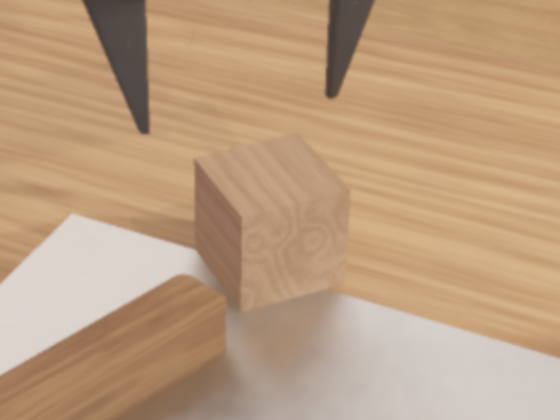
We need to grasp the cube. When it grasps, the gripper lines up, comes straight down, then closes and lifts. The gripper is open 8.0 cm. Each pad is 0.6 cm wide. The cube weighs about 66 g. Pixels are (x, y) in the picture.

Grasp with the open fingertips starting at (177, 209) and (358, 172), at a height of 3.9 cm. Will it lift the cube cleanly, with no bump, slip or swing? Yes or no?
Yes
